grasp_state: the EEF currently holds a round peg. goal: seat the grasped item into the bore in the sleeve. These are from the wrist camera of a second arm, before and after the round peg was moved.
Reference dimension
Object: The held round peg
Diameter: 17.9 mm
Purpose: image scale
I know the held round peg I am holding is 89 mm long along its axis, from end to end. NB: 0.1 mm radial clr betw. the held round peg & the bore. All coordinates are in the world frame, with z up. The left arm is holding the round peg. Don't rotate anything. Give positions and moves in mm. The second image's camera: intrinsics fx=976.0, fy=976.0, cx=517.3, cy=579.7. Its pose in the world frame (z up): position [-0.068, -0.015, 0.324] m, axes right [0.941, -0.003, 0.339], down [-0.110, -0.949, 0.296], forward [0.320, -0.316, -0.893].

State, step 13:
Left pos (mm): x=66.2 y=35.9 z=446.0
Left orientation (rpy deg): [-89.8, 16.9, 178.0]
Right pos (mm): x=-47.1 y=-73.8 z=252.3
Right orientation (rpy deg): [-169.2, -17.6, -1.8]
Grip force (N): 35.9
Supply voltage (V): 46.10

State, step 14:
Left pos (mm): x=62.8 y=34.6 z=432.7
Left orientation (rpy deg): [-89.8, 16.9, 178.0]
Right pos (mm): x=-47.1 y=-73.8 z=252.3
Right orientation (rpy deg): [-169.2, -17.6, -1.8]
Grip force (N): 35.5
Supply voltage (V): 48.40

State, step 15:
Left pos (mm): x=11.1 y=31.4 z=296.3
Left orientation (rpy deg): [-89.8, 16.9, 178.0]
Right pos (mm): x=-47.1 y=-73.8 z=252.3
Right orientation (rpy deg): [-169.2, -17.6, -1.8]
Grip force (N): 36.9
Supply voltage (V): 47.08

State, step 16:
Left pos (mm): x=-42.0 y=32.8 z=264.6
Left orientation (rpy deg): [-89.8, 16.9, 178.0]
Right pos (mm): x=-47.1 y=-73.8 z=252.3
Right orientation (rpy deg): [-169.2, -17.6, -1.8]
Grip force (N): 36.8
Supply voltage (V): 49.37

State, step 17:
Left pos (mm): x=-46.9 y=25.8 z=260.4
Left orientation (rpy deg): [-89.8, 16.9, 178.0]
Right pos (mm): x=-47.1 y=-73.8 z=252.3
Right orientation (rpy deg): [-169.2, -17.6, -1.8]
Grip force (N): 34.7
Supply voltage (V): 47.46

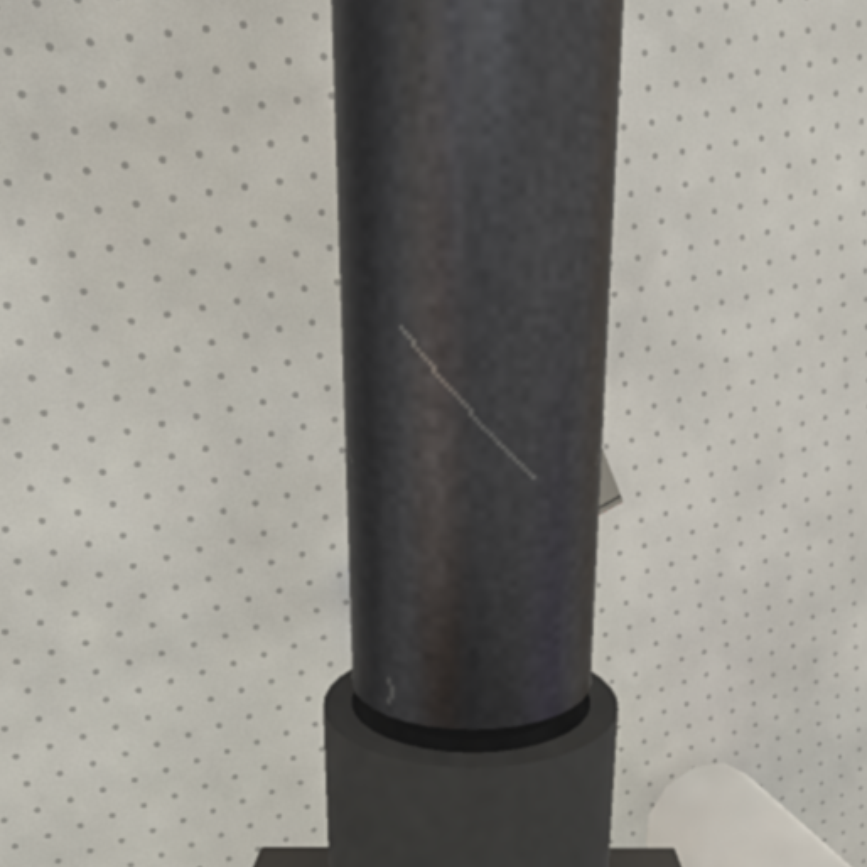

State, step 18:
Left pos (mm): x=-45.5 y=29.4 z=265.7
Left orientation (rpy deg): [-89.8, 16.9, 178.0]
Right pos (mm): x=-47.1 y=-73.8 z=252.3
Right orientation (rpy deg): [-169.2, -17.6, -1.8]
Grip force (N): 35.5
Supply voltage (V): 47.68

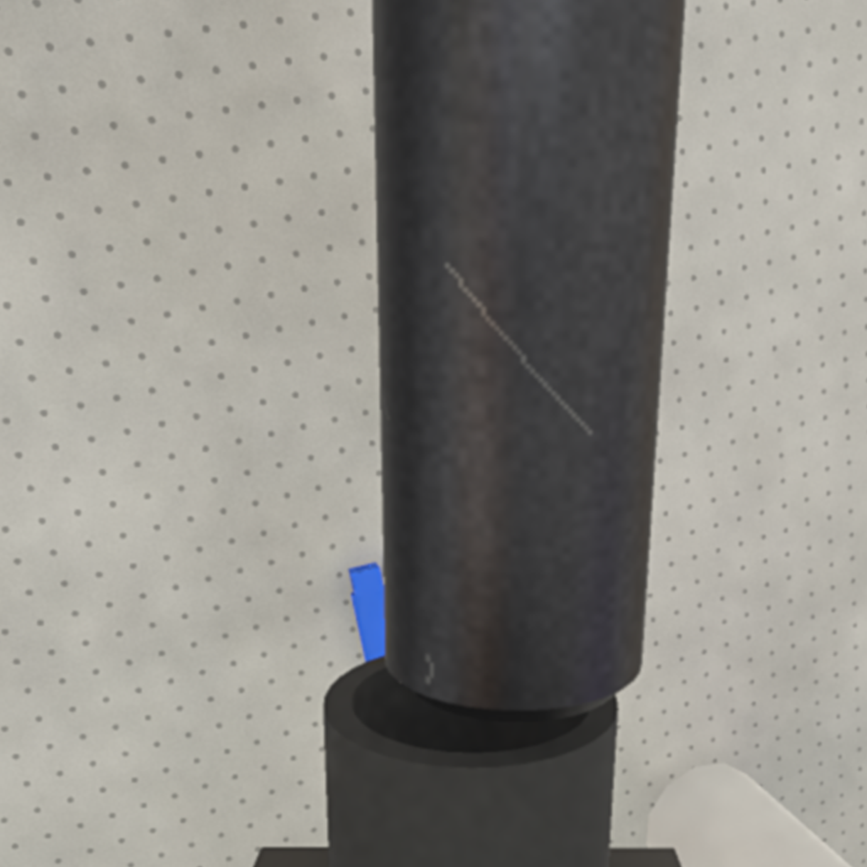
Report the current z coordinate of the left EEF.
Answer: 265.7

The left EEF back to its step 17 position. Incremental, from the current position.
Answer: x=-1.4 y=-3.6 z=-5.3

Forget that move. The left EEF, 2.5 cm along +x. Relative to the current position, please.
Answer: x=25.0 y=0.0 z=0.0
